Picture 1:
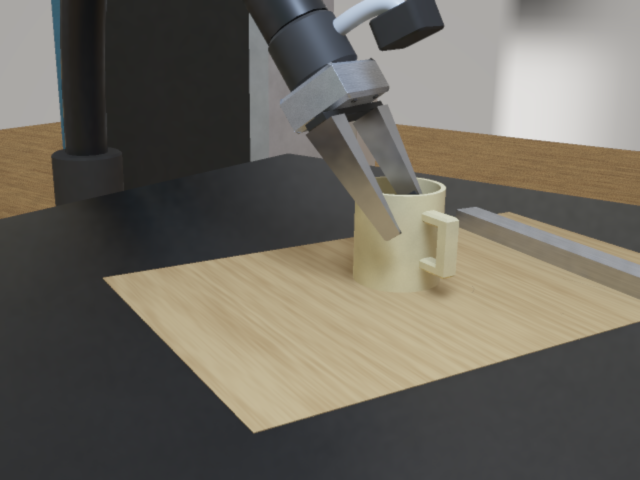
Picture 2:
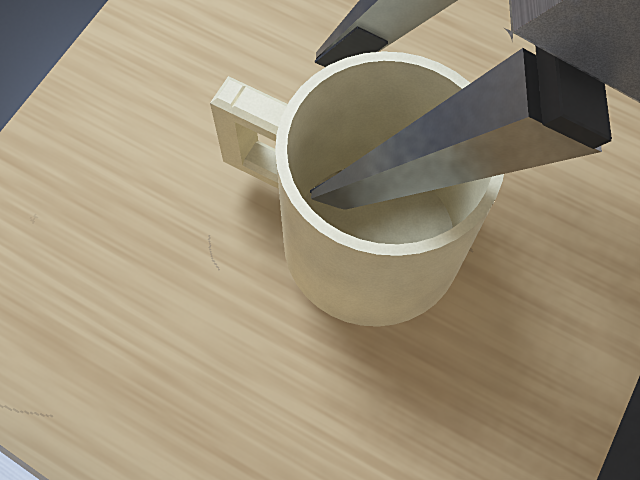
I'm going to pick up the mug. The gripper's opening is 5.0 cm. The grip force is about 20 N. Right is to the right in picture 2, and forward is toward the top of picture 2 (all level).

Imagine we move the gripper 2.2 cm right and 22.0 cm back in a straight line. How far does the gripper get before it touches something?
About 1.2 cm
